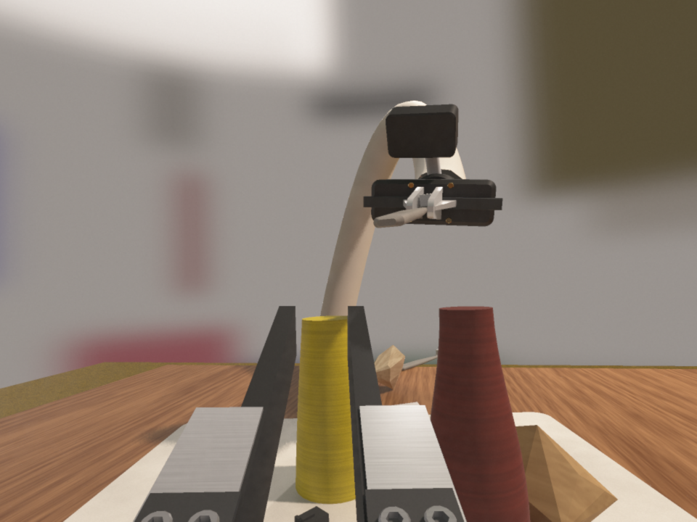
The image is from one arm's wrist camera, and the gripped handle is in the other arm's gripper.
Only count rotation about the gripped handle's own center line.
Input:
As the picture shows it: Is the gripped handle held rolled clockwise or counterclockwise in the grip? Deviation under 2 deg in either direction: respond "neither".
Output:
counterclockwise
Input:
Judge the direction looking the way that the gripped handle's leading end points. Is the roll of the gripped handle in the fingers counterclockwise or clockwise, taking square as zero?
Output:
clockwise
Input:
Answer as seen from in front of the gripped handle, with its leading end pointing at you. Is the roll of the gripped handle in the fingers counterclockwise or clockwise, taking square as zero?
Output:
counterclockwise
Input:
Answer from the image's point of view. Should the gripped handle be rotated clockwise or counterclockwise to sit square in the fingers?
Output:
clockwise
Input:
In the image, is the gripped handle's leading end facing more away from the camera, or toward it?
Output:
toward
